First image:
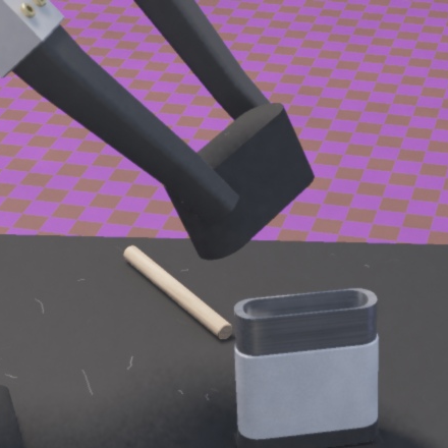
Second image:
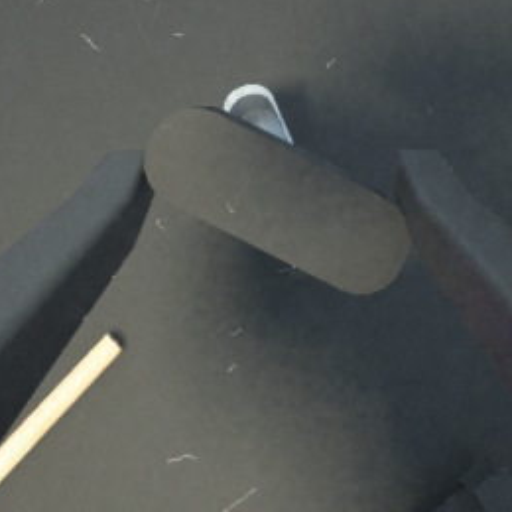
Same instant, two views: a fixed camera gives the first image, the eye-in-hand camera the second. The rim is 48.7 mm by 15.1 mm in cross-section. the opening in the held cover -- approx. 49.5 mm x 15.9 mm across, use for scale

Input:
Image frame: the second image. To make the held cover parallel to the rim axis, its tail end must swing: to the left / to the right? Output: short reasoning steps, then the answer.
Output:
Leading end at [276, 181]
20 mm back along its center line: [276, 194]
If it were straight, that would be at [265, 157]
The difference has a component of 10.9 px to the right
At about 5.09 px/mm, that's 10.9 / 5.09 = 2.1 mm
Its tail end leans asin(2.1 / 20) = 6° that way, so its leading end points to the left
Answer: Left

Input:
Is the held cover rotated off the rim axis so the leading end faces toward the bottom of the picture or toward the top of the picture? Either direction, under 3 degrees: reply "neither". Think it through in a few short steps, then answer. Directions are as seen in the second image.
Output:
Leading end at [276, 181]
20 mm back along its center line: [276, 194]
If it were straight, that would be at [265, 157]
The difference has a component of 35.7 px toward the bottom of the picture
At about 5.08 px/mm, that's 35.7 / 5.08 = 7.0 mm
Its tail end leans asin(7.0 / 20) = 20° that way, so its leading end points toward the top of the picture
Answer: Up

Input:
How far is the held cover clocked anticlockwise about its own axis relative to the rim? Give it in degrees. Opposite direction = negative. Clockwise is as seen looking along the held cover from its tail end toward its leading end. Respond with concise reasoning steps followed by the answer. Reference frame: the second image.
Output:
Across its leading end, its midline runs from [174, 130] to [379, 233]
Matched to the rim, that would run from [231, 76] to [322, 290]
So it's rolled about 40° anticlockwise
Answer: 40

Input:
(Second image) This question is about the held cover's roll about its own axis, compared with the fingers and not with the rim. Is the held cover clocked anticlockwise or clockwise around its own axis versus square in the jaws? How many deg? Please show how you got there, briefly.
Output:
Across its leading end, its midline runs from [174, 130] to [379, 233]
Square in the fingers, that would run from [160, 182] to [391, 181]
So it's rolled about 26° clockwise
Answer: Clockwise, 26 degrees

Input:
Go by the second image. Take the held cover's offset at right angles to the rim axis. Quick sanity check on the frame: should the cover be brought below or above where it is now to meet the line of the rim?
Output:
Above

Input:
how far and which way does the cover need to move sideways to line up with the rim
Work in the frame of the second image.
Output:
5.3 mm left
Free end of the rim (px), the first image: [306, 303]
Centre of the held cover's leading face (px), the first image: [258, 215]
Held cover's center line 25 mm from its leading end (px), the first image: [226, 148]
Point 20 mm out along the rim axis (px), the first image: [305, 249]
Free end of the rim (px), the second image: [271, 160]
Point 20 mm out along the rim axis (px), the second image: [262, 139]
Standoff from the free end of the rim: 33.6 mm
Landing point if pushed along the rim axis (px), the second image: [289, 211]
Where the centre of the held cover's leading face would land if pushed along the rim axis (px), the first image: [261, 306]

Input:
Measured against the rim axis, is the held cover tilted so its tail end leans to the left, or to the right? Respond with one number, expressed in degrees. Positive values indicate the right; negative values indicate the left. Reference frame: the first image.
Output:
-22

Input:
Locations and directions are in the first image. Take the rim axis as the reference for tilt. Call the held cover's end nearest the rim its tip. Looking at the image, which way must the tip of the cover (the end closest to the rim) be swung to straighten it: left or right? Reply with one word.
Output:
left
